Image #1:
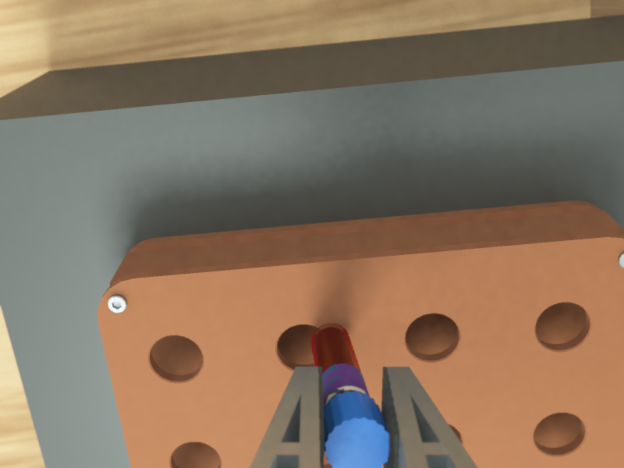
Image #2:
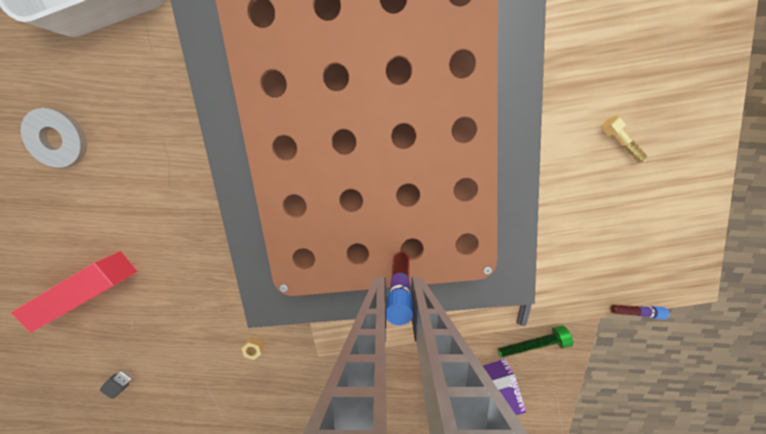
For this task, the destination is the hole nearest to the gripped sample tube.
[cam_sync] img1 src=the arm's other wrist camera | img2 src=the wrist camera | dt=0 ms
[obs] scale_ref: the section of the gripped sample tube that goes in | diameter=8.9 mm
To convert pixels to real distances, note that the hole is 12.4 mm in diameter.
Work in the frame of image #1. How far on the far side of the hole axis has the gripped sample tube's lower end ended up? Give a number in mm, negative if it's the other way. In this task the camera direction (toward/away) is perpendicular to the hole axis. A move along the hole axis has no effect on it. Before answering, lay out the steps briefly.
Image #1: tip at (329,340), hole at (303,348)
Image #2: tip at (401,257), hole at (412,249)
Let g be the gap along the axis, d the offset away from image #1's camera, and s the offset to the right in image #1
s ≈ 6.0 mm
In image #1 it looks -2.0 mm out along the axis: 0.51 g + 0.86 d - 0.03 s = -2.0
In image #2 it looks 2.6 mm out along the axis: 0.36 g - 0.9 d - 0.24 s = 2.6
Solving: g = 2.4 mm, d = -3.5 mm
Answer: -3.5

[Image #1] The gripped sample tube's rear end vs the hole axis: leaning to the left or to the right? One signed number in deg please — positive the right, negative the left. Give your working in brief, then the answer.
Tip at (329,340)
30 mm back along its center line: (346,401)
If it were straight, that would be at (333,420)
The difference has a component of 12.6 px to the right
At about 5.32 px/mm, that's 12.6 / 5.32 = 2.4 mm
Its rear end leans asin(2.4 / 30) = 5° that way, so its tip points to the left
Answer: 5

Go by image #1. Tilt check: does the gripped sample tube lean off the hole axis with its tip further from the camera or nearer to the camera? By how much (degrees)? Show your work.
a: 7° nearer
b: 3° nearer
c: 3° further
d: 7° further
If it were straight, the gripped sample tube would be seen about 30° from end-on
It's seen about 23° from end-on
Its rear end leans 30 - 23 = 7° nearer to the camera, so its tip points further from the camera
Answer: d
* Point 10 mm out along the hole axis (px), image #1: (303,372)
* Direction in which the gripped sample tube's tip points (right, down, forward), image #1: [-0.08, -0.25, 0.97]
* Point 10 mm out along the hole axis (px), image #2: (413,256)
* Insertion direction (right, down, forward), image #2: [0.00, -0.27, 0.96]
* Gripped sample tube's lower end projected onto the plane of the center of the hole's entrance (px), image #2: (401,255)
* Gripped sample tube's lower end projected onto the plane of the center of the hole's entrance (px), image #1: (329,335)
